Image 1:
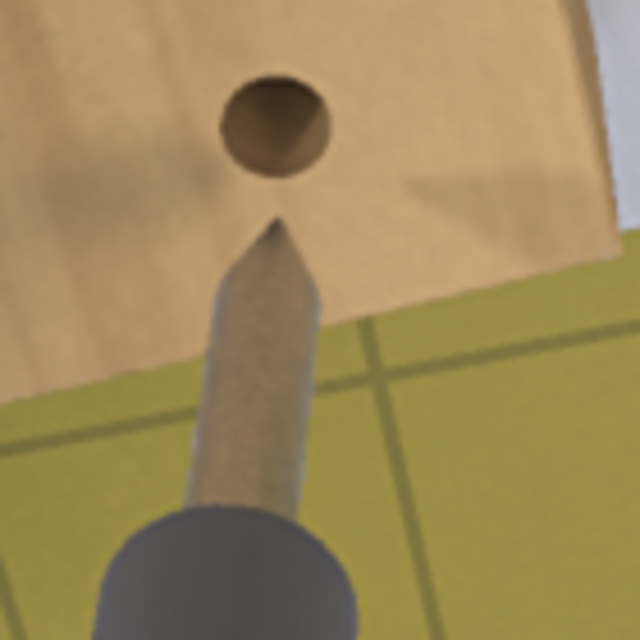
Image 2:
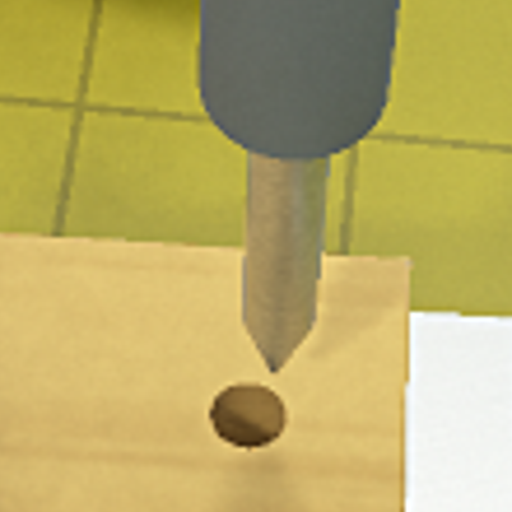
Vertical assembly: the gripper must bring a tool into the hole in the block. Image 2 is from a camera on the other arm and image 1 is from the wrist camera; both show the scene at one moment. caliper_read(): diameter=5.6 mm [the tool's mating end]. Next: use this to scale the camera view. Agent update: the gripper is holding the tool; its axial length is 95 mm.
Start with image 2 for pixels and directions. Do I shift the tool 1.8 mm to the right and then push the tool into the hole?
No. That move goes the wrong way. Tilt the tool's back end 3 deg further from the camera, pivoting on its leading end. Shift the tool 1.8 mm to the left. Then push it straight in.
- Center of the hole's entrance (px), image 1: (276, 127)
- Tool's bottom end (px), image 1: (277, 224)
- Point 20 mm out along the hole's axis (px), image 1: (275, 312)
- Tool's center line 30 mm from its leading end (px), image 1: (238, 533)
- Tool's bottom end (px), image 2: (275, 369)
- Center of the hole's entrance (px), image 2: (248, 415)
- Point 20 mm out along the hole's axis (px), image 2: (259, 269)
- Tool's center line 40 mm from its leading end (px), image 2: (295, 53)
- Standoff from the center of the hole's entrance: 7.5 mm
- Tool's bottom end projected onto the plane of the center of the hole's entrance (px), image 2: (270, 420)
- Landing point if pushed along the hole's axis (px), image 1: (278, 157)
